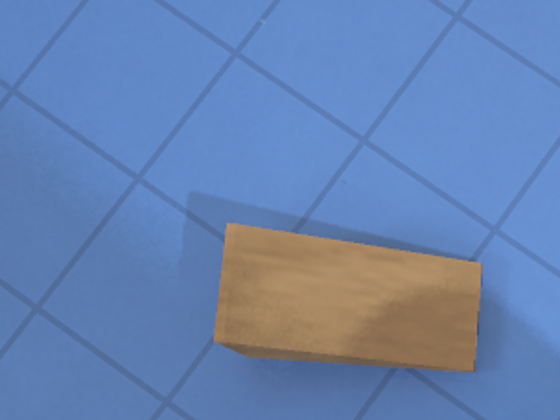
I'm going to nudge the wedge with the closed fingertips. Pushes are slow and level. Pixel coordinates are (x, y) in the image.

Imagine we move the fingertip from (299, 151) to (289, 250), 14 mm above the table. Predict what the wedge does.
It slides, and turns counterclockwise by about 10° (seen from above).
